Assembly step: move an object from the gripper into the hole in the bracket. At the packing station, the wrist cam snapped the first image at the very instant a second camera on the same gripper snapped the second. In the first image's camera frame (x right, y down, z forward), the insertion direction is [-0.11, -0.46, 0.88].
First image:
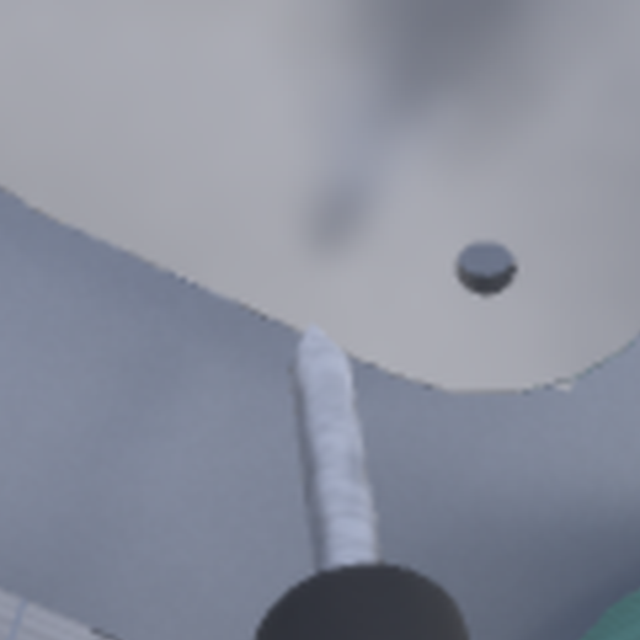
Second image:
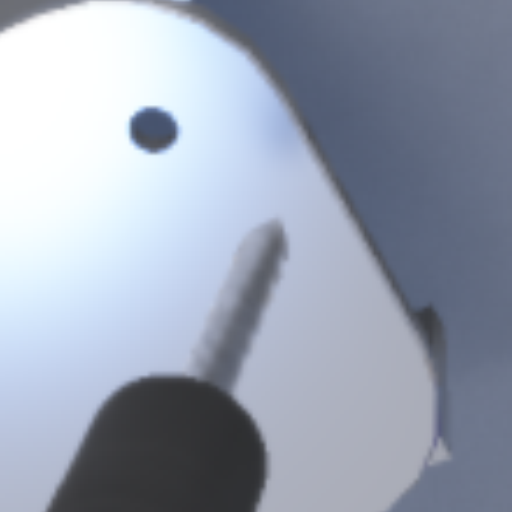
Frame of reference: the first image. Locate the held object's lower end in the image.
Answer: x=313, y=327
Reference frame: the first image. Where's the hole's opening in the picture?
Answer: x=485, y=268
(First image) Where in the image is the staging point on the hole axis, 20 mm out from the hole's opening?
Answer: x=482, y=416
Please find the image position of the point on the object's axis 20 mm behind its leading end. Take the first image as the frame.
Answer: x=336, y=486
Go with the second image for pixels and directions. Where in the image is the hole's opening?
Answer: x=153, y=130
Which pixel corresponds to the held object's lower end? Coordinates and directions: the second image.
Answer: x=277, y=219
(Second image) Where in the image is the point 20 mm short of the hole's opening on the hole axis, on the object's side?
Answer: x=123, y=251
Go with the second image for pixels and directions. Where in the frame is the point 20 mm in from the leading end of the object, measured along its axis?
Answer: x=229, y=334
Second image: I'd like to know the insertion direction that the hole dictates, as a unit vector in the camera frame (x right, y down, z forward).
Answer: [0.09, -0.40, 0.91]
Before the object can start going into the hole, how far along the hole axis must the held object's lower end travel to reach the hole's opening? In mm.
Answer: 5.4 mm
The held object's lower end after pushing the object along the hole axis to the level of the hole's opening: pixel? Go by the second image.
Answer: x=281, y=187
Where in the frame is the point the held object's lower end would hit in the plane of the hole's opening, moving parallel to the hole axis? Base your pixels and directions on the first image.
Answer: x=319, y=289
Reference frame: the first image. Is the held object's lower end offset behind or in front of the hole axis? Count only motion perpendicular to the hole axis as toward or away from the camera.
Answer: behind
